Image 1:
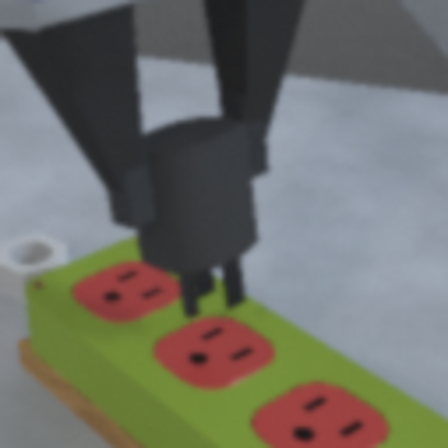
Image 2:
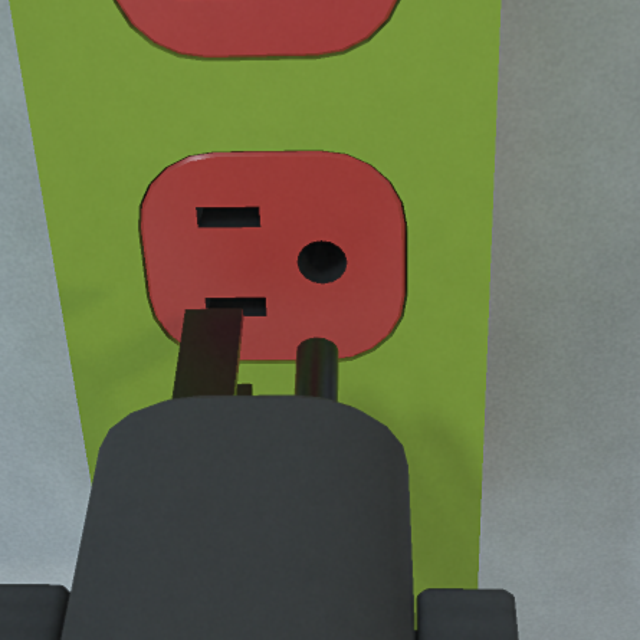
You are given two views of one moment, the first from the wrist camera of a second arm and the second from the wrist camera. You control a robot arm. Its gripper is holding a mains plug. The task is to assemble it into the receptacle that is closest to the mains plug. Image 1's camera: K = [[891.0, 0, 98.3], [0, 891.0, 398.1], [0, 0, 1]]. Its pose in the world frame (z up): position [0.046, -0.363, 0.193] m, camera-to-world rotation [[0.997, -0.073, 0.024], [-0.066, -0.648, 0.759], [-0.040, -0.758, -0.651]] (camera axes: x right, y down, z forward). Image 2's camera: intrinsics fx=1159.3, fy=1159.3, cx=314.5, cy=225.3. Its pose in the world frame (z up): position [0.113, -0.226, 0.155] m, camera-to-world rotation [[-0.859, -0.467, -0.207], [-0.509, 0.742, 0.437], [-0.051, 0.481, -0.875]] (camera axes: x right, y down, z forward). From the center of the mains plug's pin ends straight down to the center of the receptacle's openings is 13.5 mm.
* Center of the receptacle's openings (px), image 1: (213, 350)
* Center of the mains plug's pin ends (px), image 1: (207, 307)
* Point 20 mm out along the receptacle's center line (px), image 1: (216, 293)
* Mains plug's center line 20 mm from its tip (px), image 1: (198, 241)
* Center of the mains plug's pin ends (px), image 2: (265, 349)
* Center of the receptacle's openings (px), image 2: (274, 262)
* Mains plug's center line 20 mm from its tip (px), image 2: (254, 498)
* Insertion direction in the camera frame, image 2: [0.05, -0.48, 0.88]
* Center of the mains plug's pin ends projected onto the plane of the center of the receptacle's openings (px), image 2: (275, 286)
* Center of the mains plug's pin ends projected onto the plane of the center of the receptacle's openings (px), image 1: (206, 345)
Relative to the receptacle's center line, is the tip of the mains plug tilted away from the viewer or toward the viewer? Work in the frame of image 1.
Toward
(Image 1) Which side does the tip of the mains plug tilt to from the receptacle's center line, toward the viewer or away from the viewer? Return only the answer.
Toward
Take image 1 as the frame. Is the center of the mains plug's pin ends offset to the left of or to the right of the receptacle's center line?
Left
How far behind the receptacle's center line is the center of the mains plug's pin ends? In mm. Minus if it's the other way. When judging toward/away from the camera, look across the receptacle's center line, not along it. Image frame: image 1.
2.4
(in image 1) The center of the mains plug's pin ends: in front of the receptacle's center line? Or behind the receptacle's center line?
Behind
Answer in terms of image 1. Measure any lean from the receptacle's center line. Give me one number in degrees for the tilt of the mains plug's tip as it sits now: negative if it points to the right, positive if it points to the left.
-10°
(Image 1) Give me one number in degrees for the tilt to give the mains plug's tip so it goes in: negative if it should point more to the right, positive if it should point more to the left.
+10°
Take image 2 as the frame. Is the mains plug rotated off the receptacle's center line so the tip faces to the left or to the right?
Left
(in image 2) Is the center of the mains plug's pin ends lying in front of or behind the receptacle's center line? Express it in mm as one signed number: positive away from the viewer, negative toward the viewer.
3.3
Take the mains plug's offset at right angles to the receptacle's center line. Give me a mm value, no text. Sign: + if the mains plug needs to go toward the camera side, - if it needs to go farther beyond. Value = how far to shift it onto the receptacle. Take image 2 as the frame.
3.3
